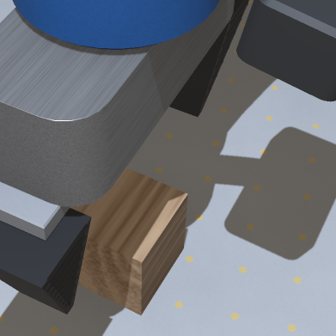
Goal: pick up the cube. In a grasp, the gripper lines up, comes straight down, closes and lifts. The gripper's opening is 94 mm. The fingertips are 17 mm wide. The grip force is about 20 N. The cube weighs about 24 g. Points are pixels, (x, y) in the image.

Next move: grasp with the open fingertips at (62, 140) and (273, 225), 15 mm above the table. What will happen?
The fingers miss it, and close on air.
